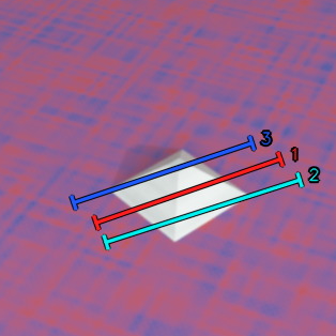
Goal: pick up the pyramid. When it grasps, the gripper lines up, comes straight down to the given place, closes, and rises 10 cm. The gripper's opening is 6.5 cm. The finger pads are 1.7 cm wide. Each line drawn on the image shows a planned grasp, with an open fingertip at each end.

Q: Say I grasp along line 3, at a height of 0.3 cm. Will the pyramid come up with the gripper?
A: No
